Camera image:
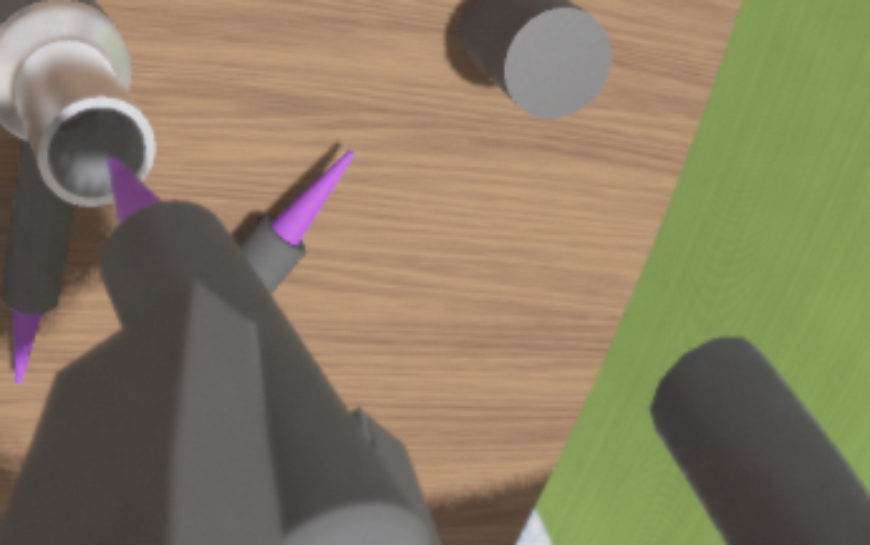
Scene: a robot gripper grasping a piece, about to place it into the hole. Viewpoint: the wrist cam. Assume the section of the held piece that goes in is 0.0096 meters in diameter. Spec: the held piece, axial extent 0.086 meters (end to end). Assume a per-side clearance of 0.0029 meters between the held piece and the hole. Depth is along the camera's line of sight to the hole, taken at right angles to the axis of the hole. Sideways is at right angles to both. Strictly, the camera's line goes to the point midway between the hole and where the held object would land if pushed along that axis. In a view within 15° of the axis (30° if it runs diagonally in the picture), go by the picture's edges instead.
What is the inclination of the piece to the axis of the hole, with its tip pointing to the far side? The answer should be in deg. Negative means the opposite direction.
0
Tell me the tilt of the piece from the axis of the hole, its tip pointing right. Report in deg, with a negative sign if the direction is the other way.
0
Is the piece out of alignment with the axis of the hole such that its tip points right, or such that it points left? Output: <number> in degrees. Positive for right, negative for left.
0
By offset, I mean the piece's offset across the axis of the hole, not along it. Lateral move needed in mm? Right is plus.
-1.5 mm
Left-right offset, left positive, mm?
-1.5 mm
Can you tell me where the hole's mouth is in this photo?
(97, 153)
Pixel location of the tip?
(113, 163)
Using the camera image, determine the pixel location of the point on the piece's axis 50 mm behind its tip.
(212, 346)
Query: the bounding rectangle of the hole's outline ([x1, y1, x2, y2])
[48, 106, 145, 198]
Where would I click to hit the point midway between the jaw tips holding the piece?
(241, 405)
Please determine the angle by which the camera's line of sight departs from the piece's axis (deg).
26°
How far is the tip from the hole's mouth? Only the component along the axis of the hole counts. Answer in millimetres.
5.4 mm
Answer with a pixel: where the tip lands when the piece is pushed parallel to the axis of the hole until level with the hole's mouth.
(106, 149)
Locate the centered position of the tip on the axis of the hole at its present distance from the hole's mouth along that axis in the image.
(104, 167)
